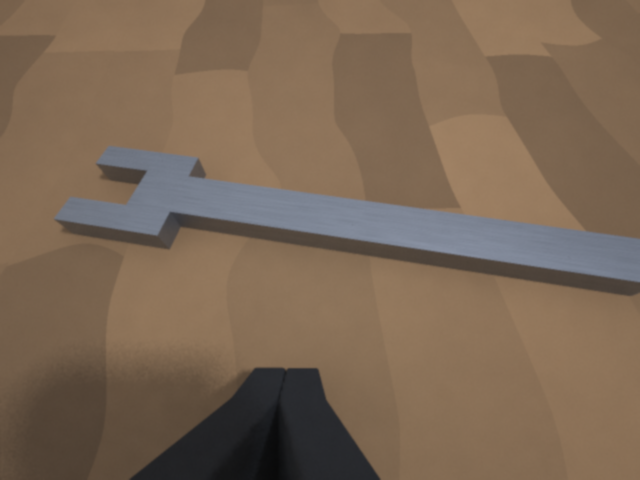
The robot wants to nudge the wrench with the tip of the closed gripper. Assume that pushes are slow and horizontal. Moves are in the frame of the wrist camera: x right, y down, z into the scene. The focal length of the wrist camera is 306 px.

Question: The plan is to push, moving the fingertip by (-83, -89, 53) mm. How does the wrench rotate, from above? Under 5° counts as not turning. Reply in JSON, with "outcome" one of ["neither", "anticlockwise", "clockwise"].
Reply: {"outcome": "clockwise"}
